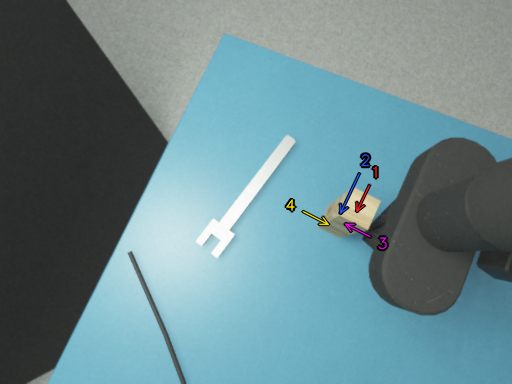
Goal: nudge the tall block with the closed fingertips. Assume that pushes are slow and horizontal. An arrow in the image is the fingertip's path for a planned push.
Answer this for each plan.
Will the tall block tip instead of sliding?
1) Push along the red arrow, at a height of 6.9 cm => Yes
